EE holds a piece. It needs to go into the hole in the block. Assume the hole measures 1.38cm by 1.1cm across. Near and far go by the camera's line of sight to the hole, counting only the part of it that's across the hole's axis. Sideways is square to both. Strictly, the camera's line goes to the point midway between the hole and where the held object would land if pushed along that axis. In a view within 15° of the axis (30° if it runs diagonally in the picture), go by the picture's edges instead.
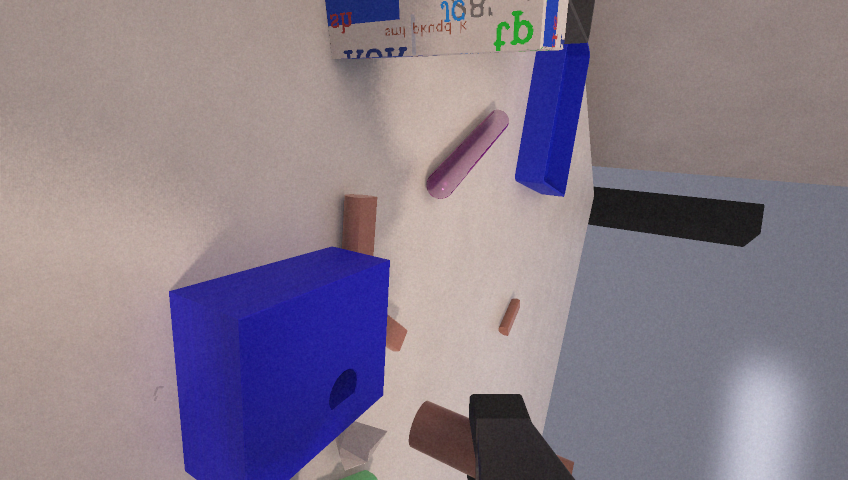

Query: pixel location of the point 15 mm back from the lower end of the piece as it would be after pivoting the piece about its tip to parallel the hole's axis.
[469, 445]
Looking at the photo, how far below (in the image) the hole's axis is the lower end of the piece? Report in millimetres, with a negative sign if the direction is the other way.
-0.1
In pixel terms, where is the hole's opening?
[344, 390]
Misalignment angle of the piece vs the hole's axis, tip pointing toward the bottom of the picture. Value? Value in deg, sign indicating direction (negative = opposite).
-0.4
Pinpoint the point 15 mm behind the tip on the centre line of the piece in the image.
[469, 446]
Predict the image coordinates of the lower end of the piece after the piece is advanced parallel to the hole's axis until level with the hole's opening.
[338, 387]
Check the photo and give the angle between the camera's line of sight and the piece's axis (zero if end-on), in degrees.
71.3°
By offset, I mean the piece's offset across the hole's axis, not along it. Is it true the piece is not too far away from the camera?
Yes
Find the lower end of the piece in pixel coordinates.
[420, 423]
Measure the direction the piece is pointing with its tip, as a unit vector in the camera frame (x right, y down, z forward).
[-0.88, -0.19, 0.44]
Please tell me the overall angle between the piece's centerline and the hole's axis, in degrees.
1.7°
